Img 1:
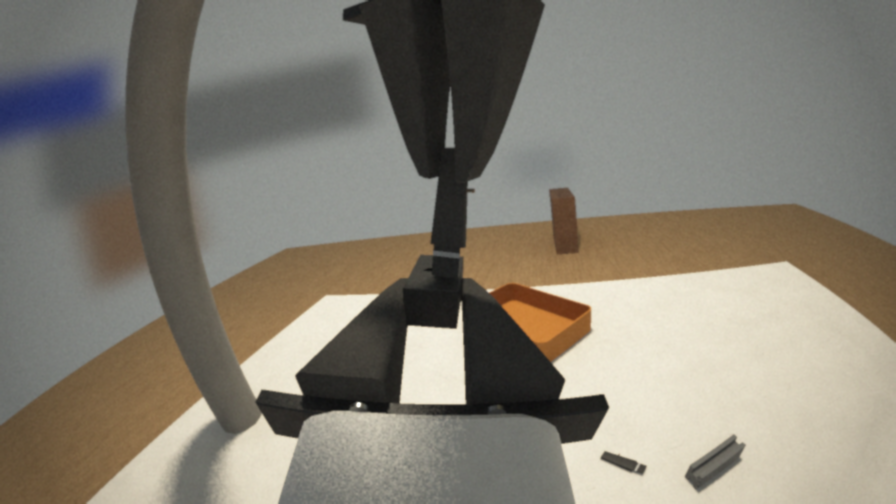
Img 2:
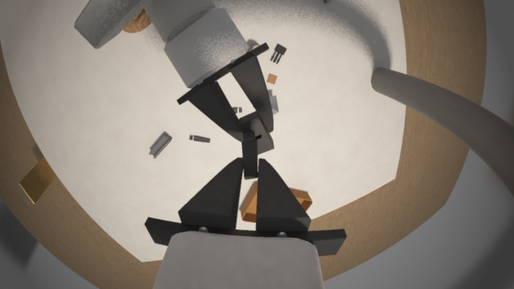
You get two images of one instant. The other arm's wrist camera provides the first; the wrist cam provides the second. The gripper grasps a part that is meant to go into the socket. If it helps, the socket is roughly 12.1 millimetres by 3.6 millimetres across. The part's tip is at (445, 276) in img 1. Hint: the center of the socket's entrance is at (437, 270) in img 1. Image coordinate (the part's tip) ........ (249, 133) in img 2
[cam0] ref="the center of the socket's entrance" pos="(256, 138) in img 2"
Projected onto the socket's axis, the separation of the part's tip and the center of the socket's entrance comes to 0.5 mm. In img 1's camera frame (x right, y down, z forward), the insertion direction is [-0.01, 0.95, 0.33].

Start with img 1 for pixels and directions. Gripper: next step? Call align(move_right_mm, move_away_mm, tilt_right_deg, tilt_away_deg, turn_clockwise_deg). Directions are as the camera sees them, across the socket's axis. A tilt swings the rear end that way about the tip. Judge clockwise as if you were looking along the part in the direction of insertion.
align(-3.2, 7.5, -4, -12, -14)
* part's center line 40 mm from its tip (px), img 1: (453, 172)
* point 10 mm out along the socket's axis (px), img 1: (437, 246)
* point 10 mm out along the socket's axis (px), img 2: (256, 143)
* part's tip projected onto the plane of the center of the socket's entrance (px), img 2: (249, 133)
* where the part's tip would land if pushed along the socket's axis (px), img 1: (445, 277)

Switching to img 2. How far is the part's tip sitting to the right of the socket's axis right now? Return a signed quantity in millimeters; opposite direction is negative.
-7

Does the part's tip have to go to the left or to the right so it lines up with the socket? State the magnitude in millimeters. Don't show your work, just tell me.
right, 7 mm
